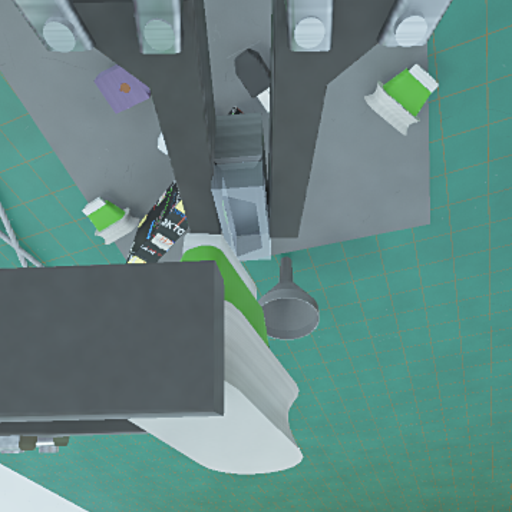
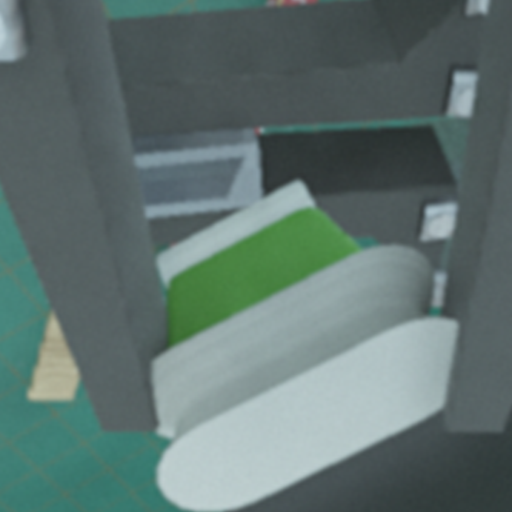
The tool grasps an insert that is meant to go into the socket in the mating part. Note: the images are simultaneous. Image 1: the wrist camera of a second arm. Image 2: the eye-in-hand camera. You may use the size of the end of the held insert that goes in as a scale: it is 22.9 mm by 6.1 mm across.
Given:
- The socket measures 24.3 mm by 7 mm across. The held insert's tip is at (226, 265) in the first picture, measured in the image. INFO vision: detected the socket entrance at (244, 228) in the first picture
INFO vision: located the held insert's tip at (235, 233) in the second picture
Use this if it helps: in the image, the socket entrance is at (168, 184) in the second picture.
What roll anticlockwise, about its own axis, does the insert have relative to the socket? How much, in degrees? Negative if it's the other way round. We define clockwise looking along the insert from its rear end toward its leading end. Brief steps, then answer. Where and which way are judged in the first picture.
Across its leading end, its midline runs from (214, 268) to (239, 261)
Matched to the socket, that would run from (212, 265) to (240, 264)
So it's rolled about 18° anticlockwise
Final answer: 18
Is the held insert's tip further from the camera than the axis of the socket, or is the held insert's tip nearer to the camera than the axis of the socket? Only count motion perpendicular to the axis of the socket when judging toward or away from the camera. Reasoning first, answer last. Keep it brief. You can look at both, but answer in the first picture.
The first picture: leading end at (226, 265), socket at (244, 228)
The second picture: leading end at (235, 233), socket at (168, 184)
Let g be the gap along the axis, d the offset away from the first picture's camera, and s the offset to the right in the first picture
s ≈ -3.9 mm
In the first picture it looks 7.4 mm out along the axis: 0.8 g + 0.6 d + 0.01 s = 7.4
In the second picture it looks 8.6 mm across the axis (right is positive): -1.0 d - 0.08 s = 8.6
Solving: g = 15.5 mm, d = -8.3 mm
Final answer: Nearer
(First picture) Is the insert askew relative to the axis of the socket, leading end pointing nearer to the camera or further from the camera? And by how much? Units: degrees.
Further, 10 degrees
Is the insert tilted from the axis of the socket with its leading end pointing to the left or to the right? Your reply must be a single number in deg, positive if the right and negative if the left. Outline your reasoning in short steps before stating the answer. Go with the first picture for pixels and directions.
Leading end at (226, 265)
30 mm back along its center line: (219, 399)
If it were straight, that would be at (223, 410)
The difference has a component of 3.7 px to the left
At about 5.91 px/mm, that's 3.7 / 5.91 = 0.6 mm
Its rear end leans asin(0.6 / 30) = 1° that way, so its leading end points to the right
Final answer: 1
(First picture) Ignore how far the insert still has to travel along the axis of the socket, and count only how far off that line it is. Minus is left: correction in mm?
3.9 mm
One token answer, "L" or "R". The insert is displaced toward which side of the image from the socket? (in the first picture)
L
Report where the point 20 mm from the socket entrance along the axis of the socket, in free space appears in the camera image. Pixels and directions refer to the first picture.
(244, 302)
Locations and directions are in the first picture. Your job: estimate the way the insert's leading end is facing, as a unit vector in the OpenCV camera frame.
[0.01, -0.80, 0.61]
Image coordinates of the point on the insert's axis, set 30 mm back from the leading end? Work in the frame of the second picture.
(302, 387)
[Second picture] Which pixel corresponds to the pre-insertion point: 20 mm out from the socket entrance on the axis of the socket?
(178, 277)
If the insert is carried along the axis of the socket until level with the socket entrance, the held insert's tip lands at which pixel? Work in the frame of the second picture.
(223, 163)
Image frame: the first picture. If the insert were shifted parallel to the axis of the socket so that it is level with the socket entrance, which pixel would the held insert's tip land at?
(227, 205)
